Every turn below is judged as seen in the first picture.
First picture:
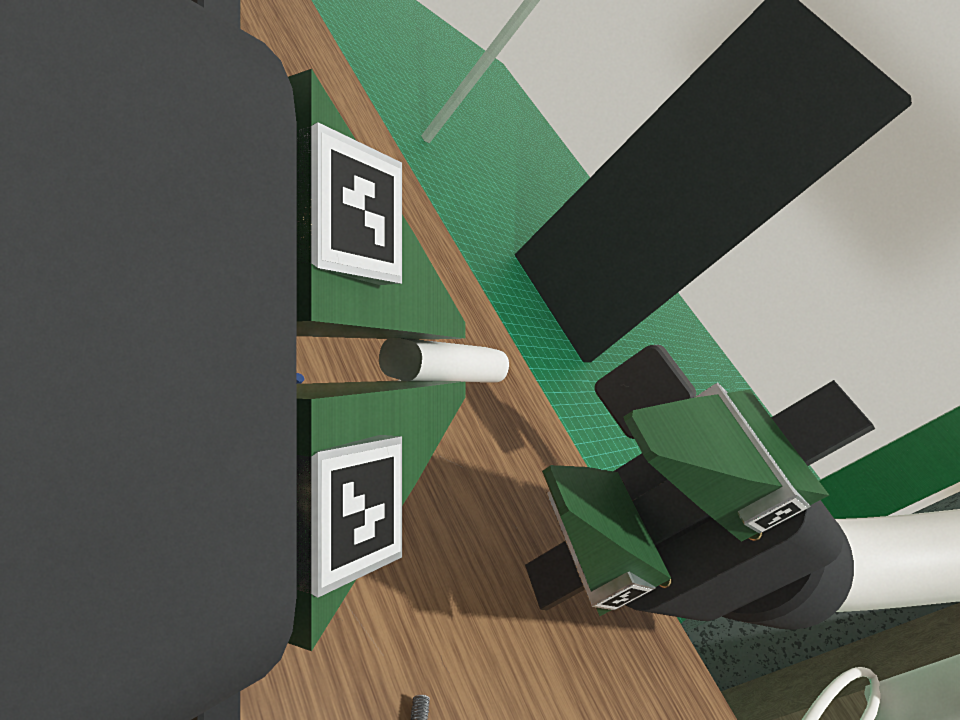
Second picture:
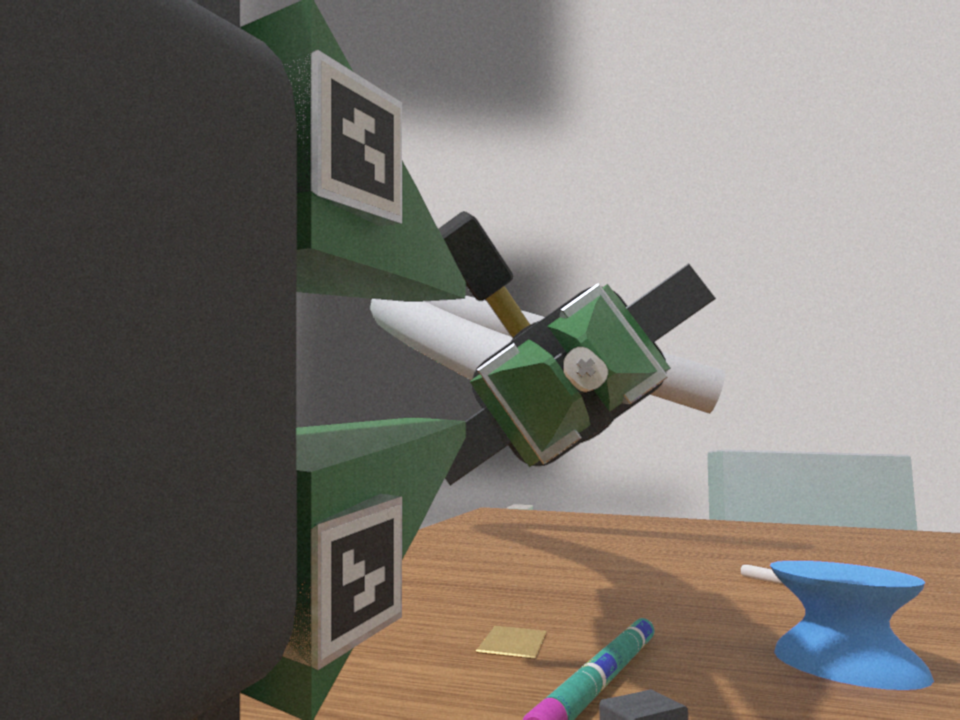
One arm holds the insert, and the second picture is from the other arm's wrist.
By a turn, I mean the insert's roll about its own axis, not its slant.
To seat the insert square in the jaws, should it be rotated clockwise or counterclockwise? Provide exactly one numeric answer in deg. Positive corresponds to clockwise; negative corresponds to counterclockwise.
-11.9

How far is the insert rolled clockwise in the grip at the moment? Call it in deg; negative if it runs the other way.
11.9
